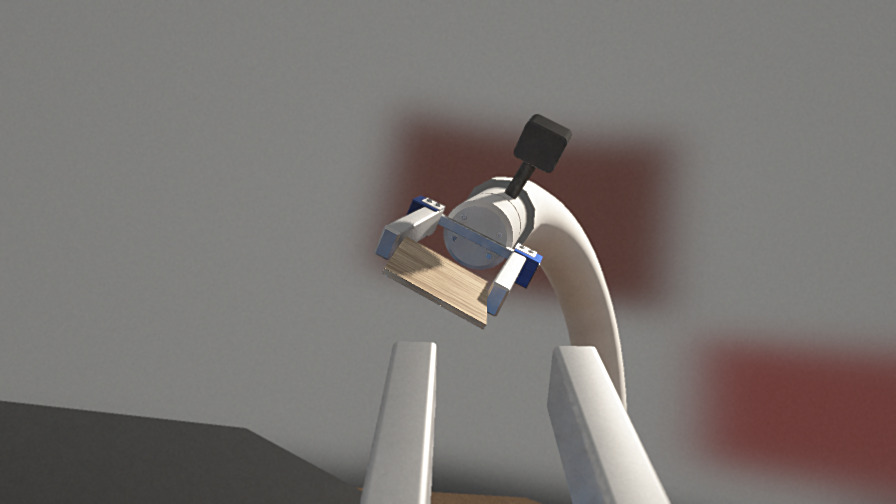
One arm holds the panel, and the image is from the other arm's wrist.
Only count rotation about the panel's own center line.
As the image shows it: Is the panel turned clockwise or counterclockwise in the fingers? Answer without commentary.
clockwise
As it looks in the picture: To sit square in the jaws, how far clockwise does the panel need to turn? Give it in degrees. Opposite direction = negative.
-5
